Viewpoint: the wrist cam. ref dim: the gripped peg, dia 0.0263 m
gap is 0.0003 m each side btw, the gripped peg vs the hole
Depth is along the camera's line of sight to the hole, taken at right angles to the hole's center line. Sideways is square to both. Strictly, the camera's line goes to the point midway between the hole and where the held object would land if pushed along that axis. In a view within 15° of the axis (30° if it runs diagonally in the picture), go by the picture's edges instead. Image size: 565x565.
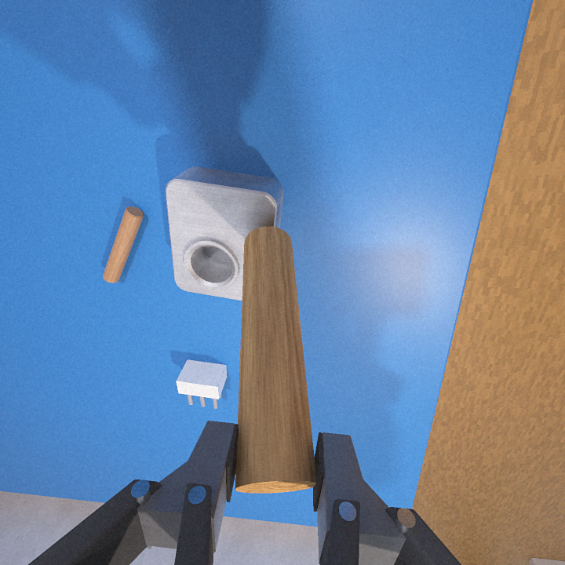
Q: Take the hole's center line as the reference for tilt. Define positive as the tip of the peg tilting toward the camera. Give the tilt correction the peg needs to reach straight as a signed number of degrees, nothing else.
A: -10
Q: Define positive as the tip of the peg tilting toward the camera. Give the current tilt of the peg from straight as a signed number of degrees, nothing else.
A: 10
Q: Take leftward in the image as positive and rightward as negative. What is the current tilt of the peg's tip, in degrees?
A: 17°
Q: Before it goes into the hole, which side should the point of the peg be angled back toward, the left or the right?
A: It should be angled back toward the right.
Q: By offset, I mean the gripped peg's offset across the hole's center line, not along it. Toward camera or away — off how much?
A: 36.0 mm toward the camera.
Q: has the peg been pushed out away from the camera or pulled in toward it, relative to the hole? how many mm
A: pulled in toward the camera, 36.0 mm
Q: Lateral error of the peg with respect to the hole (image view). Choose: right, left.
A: Right
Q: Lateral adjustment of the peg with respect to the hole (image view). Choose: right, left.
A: Left
